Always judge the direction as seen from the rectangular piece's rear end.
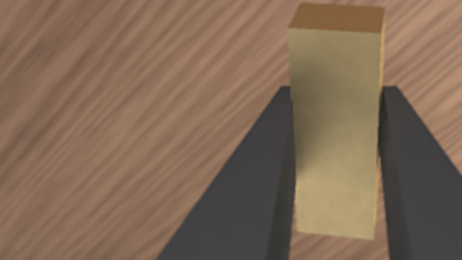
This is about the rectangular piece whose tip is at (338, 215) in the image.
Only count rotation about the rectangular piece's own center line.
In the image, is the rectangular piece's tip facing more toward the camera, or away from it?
away
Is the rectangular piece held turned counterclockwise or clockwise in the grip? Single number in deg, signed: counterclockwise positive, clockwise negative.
-8
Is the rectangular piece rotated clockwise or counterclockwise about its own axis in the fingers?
clockwise
